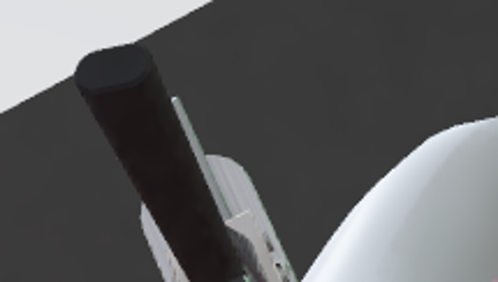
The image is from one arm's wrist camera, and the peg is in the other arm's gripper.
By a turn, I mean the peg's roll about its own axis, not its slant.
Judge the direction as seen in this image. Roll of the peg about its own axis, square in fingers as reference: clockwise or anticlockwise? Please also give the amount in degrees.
21 degrees clockwise
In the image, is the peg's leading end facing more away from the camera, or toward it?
toward
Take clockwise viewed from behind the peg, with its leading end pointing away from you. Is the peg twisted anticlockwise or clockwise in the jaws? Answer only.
anticlockwise
